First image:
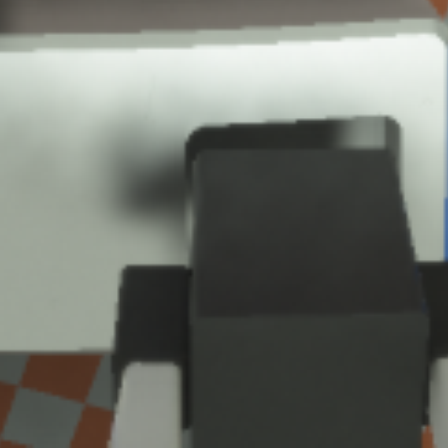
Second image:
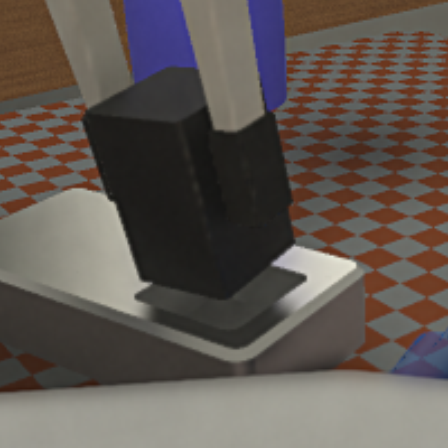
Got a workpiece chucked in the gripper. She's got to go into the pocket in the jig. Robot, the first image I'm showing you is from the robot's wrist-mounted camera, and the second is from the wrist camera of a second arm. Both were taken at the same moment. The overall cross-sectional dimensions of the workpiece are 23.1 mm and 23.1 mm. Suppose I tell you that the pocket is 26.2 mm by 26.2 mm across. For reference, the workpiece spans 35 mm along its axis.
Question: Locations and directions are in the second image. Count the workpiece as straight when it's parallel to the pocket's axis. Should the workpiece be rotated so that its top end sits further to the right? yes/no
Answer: yes

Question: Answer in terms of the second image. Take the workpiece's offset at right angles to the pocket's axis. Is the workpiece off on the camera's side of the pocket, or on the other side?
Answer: the other side

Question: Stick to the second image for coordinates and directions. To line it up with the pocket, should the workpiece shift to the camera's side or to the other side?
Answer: the camera's side

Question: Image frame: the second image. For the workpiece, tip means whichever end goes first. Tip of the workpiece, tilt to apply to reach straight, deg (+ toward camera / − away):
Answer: 2°

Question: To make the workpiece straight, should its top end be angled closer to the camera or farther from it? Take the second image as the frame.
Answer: It should be angled farther from the camera.
